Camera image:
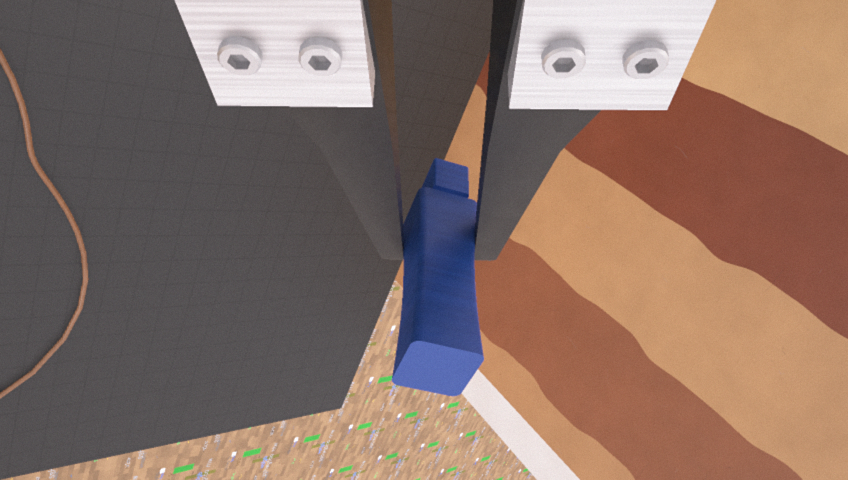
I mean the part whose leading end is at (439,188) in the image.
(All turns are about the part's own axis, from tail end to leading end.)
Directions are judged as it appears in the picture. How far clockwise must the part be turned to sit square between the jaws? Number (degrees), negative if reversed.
-19

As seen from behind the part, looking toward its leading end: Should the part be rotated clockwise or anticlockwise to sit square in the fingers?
anticlockwise

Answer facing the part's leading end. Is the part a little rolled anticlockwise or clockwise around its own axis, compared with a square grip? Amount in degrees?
19° anticlockwise
